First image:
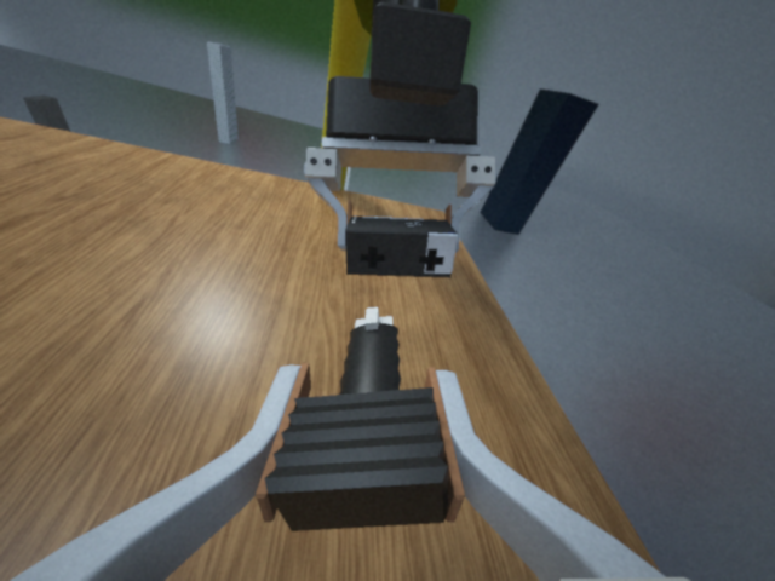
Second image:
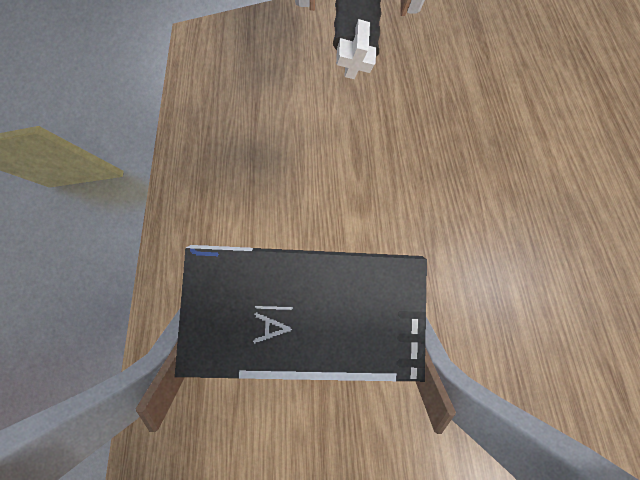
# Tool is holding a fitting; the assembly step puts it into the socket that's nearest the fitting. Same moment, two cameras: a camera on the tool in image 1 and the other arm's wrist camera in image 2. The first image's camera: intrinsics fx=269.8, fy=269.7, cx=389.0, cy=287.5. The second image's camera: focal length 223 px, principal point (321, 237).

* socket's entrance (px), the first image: (372, 258)
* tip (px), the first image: (374, 322)
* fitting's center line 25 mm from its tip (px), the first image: (370, 378)
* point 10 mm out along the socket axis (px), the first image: (372, 265)
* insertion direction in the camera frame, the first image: [-0.02, -0.47, 0.88]
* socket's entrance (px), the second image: (356, 252)
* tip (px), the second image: (355, 64)
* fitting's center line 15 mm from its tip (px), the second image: (357, 21)
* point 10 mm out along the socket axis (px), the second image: (357, 221)
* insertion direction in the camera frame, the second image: [-0.05, 1.00, -0.06]
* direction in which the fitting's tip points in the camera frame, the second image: [-0.06, 1.00, -0.06]
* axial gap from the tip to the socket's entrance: 60.4 mm
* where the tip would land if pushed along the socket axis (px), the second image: (348, 252)
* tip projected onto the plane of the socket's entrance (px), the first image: (378, 256)

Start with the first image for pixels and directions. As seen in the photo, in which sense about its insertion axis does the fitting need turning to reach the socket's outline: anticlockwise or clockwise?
clockwise

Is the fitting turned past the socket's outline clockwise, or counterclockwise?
counterclockwise

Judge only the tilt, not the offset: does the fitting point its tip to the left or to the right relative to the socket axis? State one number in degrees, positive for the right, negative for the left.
+1

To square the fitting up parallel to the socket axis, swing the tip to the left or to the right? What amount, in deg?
1° left

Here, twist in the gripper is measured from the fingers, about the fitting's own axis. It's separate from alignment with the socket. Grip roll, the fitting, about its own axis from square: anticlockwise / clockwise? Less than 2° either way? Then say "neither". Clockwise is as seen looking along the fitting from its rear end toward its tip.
anticlockwise

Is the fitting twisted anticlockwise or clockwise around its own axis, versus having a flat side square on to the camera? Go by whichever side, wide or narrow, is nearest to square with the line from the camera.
anticlockwise
